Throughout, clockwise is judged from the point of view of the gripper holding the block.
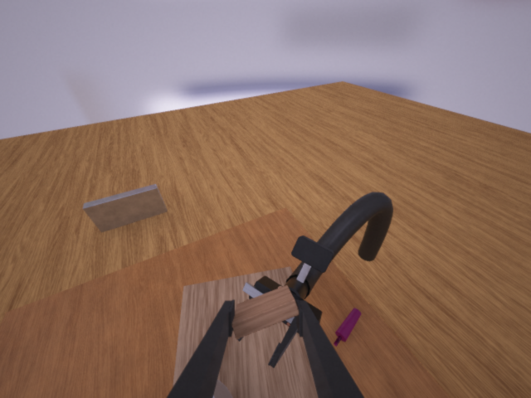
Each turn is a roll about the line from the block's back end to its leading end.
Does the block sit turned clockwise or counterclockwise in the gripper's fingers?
counterclockwise
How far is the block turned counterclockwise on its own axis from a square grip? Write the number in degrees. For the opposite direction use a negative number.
20
